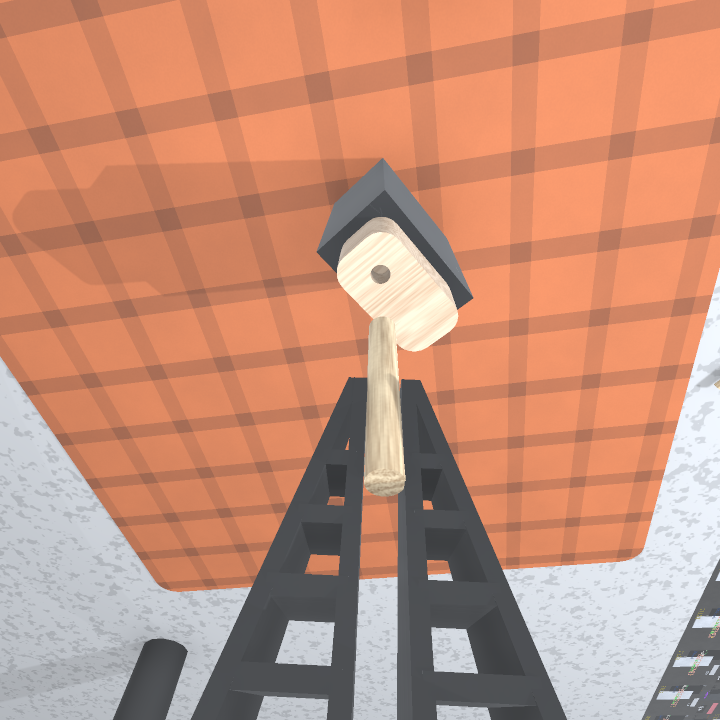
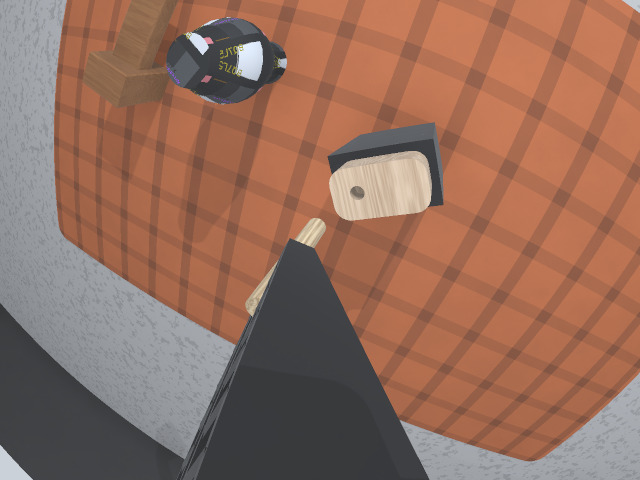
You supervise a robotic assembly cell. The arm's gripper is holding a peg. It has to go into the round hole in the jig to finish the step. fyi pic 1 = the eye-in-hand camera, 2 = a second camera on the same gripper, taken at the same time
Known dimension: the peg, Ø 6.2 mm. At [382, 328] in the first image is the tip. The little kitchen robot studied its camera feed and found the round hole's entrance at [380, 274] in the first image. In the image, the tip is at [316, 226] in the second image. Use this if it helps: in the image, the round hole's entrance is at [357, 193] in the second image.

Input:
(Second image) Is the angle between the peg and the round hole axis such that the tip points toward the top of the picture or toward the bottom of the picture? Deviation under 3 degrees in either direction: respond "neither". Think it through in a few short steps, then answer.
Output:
Tip at [316, 226]
10 mm back along its center line: [307, 239]
If it were straight, that would be at [306, 239]
The difference has a component of 0.5 px toward the bottom of the picture
At about 2.99 px/mm, that's 0.5 / 2.99 = 0.2 mm
Its rear end leans asin(0.2 / 10) = 1° that way, so its tip points toward the top of the picture
Answer: neither
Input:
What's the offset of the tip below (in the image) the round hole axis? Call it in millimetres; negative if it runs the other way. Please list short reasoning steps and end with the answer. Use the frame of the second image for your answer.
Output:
Tip at [316, 226], round hole at [357, 193]
Gap along the axis ≈ 44.9 mm
Pushed straight in, it lands at [349, 188]
Its miss has a component of 4.3 px toward the top of the picture
Scale that way ≈ 2.17 px/mm
Offset = 4.3 / 2.17 = 2.0 mm
Answer: -2.0
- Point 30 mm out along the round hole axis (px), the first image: [380, 315]
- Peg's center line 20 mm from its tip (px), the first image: [383, 379]
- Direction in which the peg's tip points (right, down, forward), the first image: [0.02, -0.56, 0.83]
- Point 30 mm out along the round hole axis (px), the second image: [339, 217]
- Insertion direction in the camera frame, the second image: [0.29, -0.42, 0.86]
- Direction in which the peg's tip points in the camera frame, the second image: [0.26, -0.44, 0.86]
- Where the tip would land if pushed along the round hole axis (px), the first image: [381, 262]
